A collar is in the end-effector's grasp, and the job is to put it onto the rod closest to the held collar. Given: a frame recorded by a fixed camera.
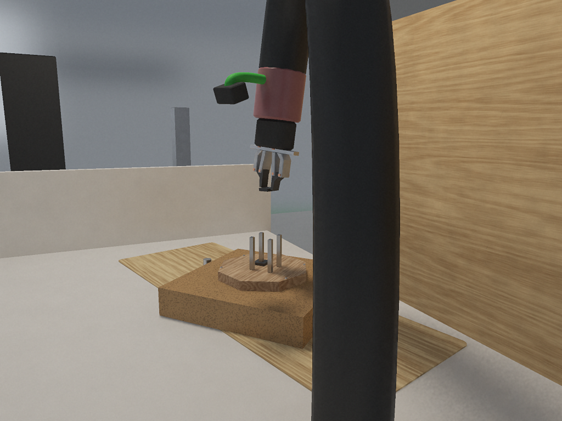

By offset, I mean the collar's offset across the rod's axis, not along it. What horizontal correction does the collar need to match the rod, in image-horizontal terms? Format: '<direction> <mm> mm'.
right 3.6 mm
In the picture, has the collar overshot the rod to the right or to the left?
It has overshot to the left.
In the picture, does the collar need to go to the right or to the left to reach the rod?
It needs to go to the right.
